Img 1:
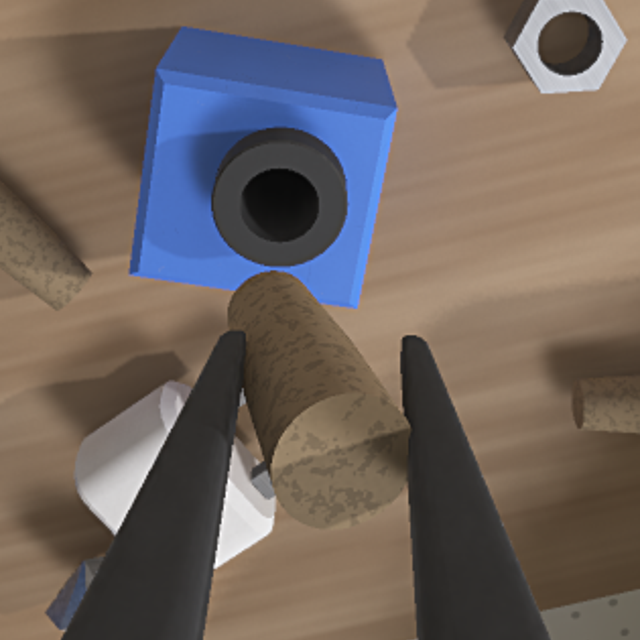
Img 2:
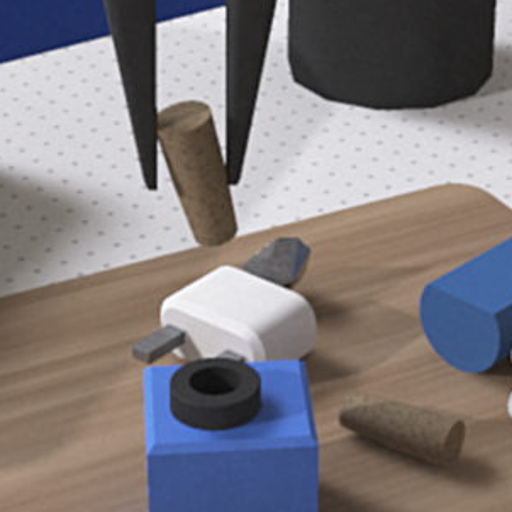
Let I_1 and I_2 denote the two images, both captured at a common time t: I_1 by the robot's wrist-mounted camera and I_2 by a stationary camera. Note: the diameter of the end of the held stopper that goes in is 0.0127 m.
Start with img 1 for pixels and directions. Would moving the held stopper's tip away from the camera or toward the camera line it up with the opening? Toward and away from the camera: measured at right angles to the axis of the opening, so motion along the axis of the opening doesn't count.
away
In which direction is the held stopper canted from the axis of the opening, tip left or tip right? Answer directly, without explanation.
left
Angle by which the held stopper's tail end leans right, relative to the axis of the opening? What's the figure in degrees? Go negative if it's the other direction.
+14
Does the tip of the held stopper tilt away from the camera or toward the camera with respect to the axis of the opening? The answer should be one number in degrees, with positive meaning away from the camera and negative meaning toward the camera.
+5
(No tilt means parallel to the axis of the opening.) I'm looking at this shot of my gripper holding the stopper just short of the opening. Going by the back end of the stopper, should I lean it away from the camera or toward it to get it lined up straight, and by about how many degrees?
Away from the camera, 5°
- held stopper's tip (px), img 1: (269, 311)
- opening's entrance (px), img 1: (279, 205)
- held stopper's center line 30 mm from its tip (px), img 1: (336, 445)
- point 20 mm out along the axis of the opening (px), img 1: (275, 257)
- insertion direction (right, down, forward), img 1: [-0.03, -0.26, 0.96]
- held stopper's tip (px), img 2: (216, 233)
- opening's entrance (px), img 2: (215, 380)
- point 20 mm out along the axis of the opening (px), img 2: (214, 310)
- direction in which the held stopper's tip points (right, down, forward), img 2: [0.16, 0.81, 0.57]
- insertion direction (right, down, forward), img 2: [-0.05, 0.89, 0.46]
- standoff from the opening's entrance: 43 mm
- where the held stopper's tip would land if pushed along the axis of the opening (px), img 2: (218, 389)
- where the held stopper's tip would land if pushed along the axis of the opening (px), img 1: (280, 184)
